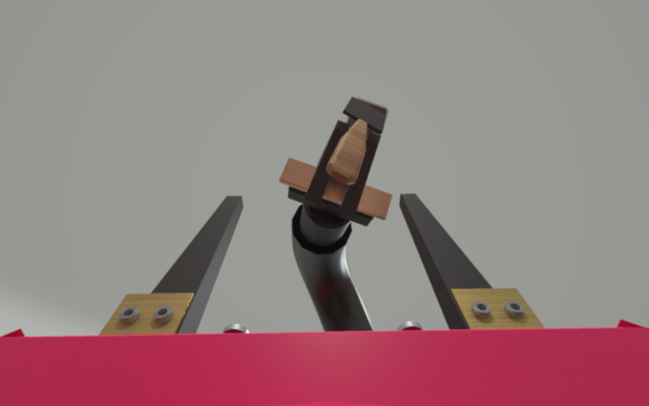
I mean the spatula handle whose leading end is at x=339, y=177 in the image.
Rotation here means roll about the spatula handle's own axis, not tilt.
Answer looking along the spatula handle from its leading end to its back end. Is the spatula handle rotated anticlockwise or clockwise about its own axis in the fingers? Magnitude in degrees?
9° clockwise
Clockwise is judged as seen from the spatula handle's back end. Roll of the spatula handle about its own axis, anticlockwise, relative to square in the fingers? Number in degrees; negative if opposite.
9
